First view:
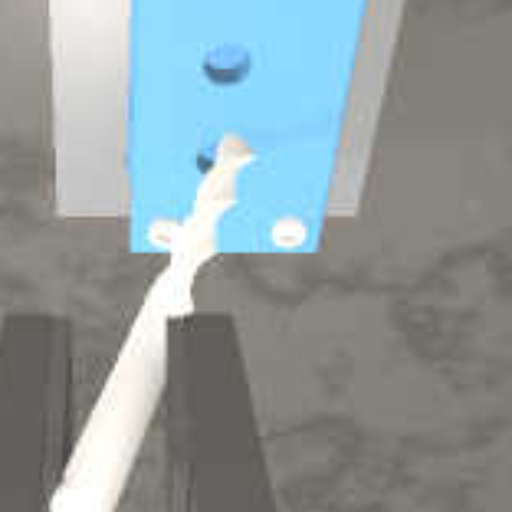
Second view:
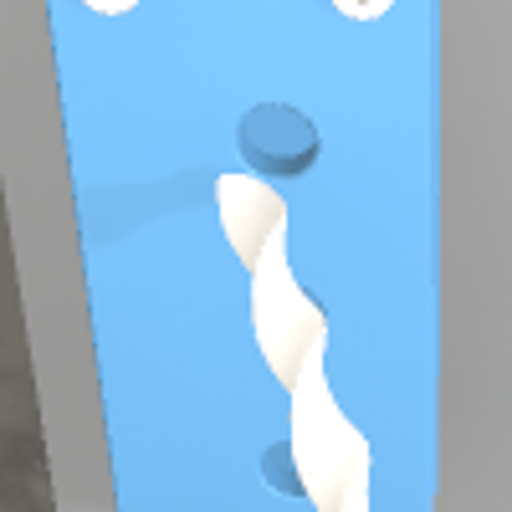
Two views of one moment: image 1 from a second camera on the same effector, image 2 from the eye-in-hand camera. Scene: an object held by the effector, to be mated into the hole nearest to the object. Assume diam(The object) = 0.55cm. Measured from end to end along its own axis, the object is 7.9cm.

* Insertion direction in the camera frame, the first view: [-0.02, -0.71, 0.71]
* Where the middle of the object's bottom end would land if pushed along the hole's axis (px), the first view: (238, 141)
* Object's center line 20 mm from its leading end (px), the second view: (299, 352)
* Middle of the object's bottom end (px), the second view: (246, 189)
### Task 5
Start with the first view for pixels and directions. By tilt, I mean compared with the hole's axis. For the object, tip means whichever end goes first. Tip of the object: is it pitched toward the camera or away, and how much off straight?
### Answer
Away, 15.2°
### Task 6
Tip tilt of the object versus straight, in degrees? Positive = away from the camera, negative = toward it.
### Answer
+15.2°
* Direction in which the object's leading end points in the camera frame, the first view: [0.27, -0.52, 0.81]
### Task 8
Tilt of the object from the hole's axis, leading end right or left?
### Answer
Right
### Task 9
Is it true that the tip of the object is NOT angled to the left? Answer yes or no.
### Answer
yes
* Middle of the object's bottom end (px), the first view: (239, 146)
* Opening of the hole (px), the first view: (219, 160)
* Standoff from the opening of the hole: 1 mm
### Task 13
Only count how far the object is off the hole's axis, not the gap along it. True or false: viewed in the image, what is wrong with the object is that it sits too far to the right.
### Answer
True
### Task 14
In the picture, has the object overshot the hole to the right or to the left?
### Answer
It has overshot to the right.
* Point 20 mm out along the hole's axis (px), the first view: (232, 251)
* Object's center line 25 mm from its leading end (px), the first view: (203, 227)
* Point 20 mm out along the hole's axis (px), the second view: (249, 266)
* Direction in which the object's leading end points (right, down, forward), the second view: [-0.27, -0.75, 0.60]
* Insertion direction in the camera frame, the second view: [0.02, -0.64, 0.77]
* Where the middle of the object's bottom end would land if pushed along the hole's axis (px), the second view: (248, 182)
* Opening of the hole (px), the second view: (276, 144)
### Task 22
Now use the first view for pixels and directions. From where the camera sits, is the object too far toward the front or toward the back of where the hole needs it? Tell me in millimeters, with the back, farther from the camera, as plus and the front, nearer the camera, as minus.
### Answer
-3 mm
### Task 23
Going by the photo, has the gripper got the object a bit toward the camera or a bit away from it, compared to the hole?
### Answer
A bit toward the camera, 3 mm.
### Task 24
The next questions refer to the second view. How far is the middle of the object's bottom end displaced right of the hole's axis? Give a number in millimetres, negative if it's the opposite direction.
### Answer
-2
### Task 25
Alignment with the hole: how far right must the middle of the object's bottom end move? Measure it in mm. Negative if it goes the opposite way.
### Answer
2
